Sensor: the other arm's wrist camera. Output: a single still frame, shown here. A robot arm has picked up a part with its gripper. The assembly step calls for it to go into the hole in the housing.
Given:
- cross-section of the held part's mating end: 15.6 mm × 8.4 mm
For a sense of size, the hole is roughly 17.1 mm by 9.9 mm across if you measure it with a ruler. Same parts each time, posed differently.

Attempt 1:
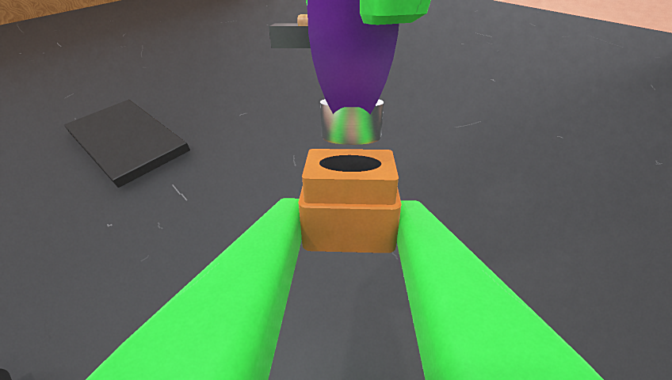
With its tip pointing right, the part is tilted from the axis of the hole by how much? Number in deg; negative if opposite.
0
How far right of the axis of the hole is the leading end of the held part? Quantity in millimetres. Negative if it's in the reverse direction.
0.1
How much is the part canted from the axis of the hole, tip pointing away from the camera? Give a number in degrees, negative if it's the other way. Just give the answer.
0
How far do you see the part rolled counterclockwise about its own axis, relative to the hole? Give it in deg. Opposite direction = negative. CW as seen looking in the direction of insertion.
0
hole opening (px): [350, 163]

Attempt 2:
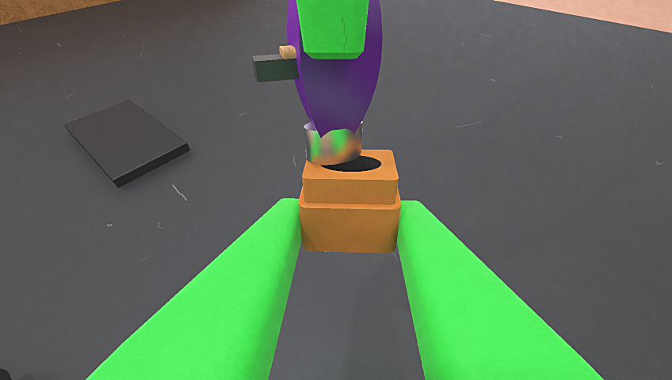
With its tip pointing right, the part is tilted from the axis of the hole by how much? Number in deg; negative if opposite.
0
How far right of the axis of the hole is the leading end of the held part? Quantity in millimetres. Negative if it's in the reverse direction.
-4.4
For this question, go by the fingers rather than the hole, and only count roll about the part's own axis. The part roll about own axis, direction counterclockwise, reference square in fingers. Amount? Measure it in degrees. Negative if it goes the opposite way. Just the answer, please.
20
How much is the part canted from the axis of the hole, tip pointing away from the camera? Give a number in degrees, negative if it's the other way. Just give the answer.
0
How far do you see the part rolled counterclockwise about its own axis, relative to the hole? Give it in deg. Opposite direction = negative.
20
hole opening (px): [350, 163]

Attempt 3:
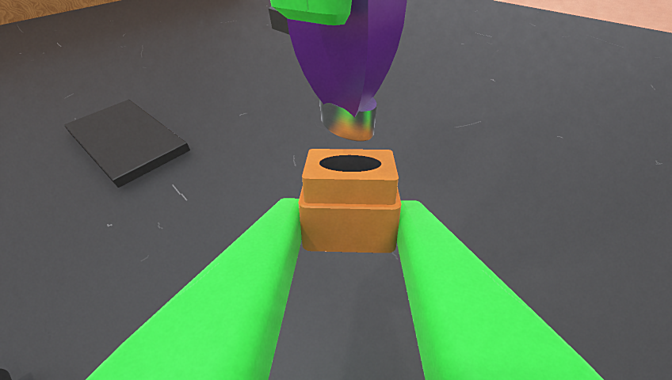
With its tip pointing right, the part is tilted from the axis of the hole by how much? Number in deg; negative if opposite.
1
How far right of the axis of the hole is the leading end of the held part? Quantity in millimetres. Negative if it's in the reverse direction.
-1.0
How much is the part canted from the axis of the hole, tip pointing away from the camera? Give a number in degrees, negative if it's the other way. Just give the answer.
20
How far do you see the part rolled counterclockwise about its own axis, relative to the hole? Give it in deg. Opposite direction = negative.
-33
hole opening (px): [350, 163]

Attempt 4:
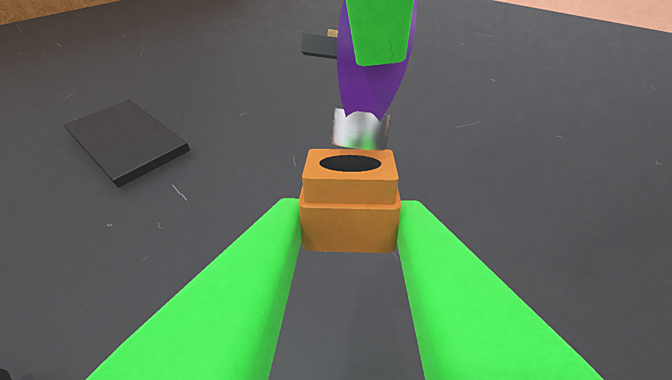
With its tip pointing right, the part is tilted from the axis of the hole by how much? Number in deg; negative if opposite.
-7
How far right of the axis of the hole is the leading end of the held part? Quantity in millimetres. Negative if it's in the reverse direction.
2.1
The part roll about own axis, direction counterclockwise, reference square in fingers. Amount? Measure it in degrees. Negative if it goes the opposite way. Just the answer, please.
-5
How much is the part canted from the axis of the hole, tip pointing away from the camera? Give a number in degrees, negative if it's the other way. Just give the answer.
-18
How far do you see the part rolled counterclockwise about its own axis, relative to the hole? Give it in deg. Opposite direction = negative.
0
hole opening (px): [350, 163]

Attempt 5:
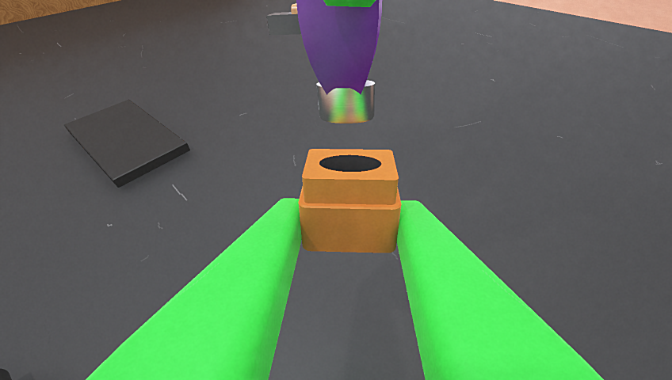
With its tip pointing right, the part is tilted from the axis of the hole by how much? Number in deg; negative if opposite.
3
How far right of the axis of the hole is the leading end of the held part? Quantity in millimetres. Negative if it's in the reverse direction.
-1.2
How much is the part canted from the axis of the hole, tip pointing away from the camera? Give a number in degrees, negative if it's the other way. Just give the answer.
1
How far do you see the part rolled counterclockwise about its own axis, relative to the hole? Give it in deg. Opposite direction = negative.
-7
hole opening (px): [350, 163]

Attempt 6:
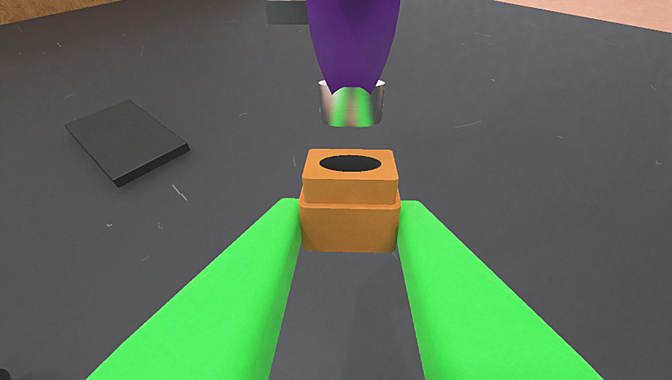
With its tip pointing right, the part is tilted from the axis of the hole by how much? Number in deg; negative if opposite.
0
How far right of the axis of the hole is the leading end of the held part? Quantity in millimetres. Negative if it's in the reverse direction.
0.0
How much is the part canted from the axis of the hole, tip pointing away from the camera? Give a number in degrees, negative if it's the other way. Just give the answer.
0
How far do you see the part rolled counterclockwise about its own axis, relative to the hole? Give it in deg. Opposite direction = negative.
0
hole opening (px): [350, 163]

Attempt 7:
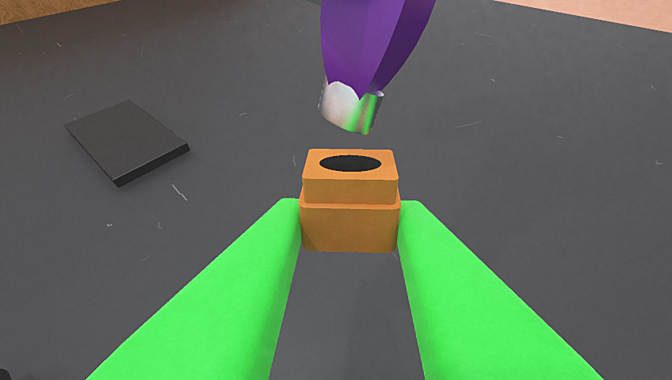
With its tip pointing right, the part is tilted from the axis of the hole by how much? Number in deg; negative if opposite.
-15
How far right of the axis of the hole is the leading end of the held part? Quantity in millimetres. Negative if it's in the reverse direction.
-1.9
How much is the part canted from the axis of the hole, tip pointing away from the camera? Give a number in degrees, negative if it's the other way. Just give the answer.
0
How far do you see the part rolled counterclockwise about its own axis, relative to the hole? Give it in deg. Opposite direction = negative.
-34
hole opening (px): [350, 163]

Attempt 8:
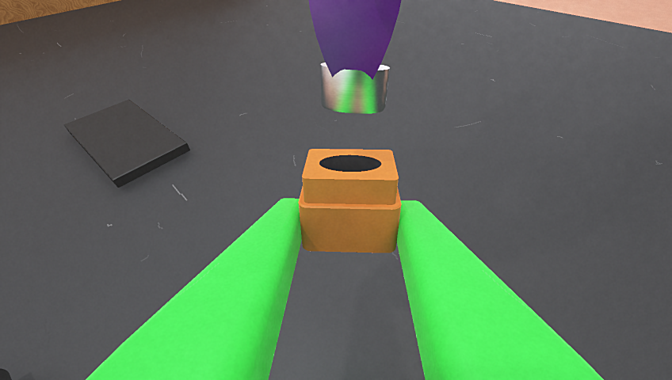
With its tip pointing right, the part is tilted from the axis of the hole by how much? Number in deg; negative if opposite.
-2
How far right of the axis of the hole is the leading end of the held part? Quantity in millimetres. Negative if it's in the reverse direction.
0.4
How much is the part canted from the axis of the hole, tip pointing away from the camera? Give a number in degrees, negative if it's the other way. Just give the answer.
0
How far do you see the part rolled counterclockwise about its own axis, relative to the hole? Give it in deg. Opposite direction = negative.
-7
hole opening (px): [350, 163]
